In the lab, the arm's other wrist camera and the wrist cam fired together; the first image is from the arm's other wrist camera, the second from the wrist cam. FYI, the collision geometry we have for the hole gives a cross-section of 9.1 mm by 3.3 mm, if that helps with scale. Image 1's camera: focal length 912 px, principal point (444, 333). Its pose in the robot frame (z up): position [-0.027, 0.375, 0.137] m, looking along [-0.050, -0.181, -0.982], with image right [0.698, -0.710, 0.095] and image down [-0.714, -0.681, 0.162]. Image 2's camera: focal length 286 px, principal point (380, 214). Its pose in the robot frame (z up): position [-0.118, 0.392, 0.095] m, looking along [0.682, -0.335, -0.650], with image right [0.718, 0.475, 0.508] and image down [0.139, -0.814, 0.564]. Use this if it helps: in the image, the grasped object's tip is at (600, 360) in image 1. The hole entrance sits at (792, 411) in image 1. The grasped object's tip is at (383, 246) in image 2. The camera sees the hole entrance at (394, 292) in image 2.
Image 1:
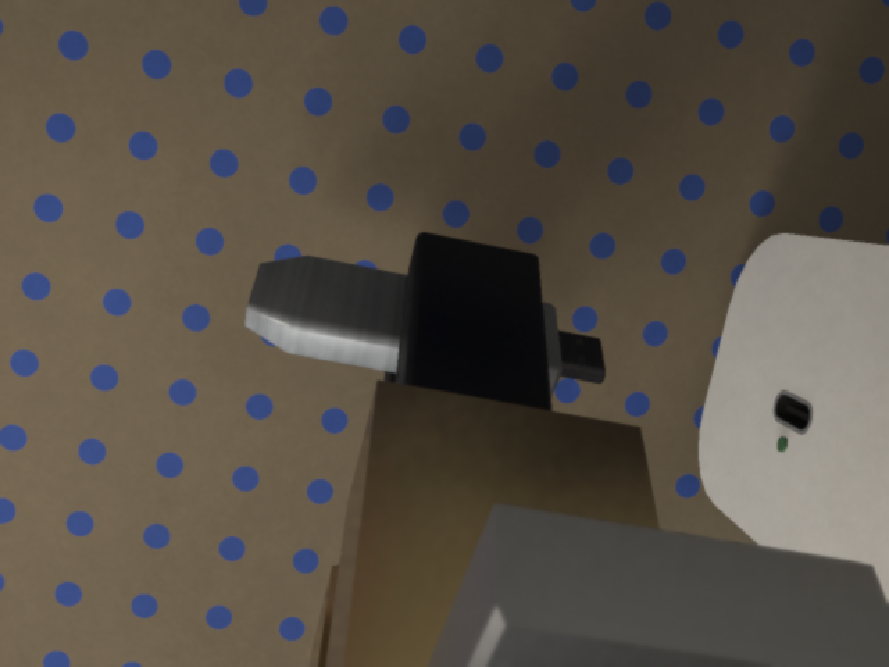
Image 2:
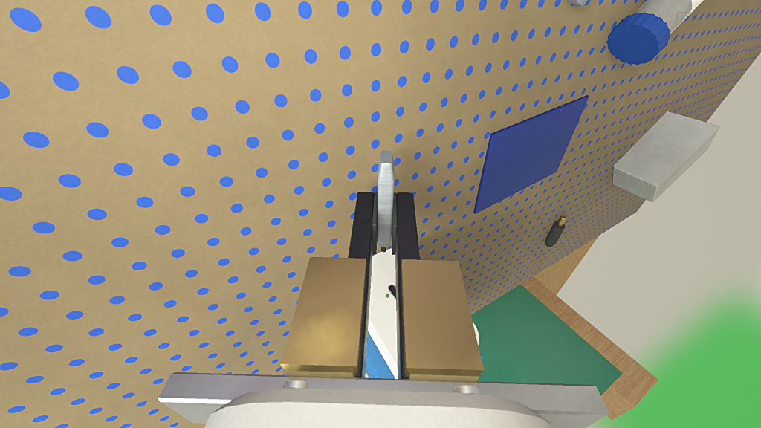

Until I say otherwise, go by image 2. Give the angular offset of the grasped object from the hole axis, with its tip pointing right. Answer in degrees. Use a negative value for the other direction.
0
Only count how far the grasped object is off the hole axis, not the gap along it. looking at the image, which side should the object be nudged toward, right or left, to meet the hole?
right
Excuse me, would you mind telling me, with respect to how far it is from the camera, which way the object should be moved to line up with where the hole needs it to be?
Nearer the camera
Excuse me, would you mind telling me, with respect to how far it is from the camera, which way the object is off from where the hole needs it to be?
Too far from the camera
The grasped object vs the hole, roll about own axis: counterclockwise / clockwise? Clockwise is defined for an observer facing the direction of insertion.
clockwise
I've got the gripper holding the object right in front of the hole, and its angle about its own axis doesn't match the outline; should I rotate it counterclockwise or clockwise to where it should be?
Rotate it 32° counterclockwise.
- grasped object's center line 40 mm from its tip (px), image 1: (314, 305)
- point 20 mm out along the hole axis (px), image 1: (645, 384)
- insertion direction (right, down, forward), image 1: [0.98, 0.18, 0.12]
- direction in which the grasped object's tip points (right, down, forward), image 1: [0.97, 0.19, 0.13]
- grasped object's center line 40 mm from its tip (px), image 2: (386, 175)
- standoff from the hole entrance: 22.7 mm
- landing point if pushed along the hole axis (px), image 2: (383, 275)
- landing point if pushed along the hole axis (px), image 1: (753, 389)
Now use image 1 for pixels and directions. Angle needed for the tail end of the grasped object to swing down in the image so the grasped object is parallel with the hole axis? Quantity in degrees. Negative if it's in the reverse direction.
0
